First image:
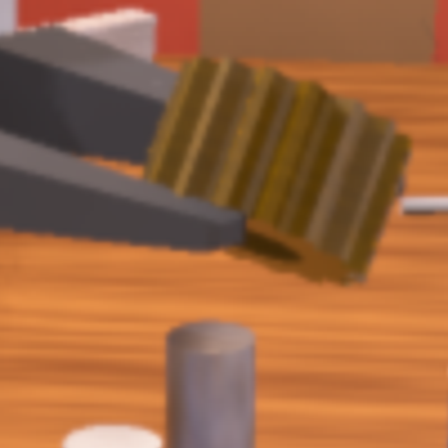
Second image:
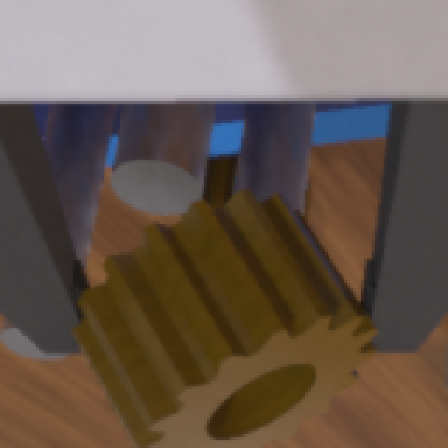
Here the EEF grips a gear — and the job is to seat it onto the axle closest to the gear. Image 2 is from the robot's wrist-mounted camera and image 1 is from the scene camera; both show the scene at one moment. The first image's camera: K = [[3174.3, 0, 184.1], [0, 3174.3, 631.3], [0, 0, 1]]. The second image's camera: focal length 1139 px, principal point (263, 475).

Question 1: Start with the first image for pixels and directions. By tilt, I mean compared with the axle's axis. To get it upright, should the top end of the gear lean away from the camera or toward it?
toward
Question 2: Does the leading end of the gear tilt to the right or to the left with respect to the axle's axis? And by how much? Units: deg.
Left, 19 degrees
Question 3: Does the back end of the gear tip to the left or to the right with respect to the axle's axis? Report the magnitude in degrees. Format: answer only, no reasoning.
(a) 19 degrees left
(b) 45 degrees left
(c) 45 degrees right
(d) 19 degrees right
d
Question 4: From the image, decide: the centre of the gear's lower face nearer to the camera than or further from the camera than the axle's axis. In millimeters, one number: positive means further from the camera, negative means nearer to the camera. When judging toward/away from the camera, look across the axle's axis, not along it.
3.8
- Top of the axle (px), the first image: (211, 336)
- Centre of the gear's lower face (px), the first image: (249, 240)
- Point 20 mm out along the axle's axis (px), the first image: (212, 193)
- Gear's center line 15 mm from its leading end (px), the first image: (287, 136)
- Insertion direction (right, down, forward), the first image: [-0.01, 0.90, 0.44]
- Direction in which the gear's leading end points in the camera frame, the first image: [-0.34, 0.94, -0.06]
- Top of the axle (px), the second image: (156, 188)
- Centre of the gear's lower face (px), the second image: (189, 281)
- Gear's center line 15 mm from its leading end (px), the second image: (245, 374)
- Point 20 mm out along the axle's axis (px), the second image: (133, 323)
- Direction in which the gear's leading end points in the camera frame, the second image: [-0.48, -0.82, 0.31]
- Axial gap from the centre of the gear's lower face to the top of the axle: 12.3 mm
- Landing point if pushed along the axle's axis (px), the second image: (202, 200)
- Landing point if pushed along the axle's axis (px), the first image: (247, 327)
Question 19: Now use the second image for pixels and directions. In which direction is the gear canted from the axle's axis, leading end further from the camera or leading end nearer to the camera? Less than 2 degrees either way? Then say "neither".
Further
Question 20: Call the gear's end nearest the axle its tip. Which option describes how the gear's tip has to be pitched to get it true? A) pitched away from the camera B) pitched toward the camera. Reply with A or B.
B
